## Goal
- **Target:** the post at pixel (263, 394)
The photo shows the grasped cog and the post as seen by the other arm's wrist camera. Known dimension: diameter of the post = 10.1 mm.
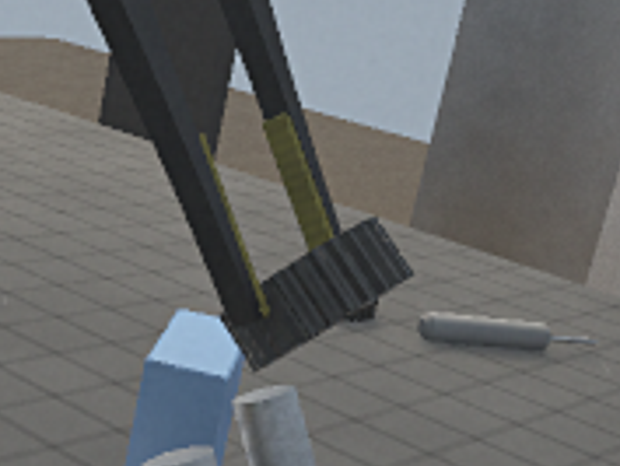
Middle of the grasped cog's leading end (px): (333, 324)
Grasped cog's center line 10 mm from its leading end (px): (297, 269)
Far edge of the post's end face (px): (262, 388)
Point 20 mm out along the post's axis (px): (230, 272)
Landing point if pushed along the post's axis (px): (348, 380)

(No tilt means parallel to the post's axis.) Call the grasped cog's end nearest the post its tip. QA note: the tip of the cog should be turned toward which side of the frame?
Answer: Left

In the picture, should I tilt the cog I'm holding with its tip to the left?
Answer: Yes

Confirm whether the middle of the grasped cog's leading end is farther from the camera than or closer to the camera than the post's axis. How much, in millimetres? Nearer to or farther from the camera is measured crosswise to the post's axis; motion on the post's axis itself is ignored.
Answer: Hard to tell from this view: somewhere between 16 mm closer and 2 mm closer. A closer look or another angle would help.

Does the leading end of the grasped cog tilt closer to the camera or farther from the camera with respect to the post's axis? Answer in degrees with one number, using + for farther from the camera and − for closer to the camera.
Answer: -10

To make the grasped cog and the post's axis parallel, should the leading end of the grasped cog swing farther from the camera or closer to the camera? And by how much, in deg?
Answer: Farther, 10 degrees

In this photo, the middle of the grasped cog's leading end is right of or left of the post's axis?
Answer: Right

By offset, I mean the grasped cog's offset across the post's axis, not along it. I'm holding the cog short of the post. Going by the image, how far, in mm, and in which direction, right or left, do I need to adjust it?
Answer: 13 mm, left
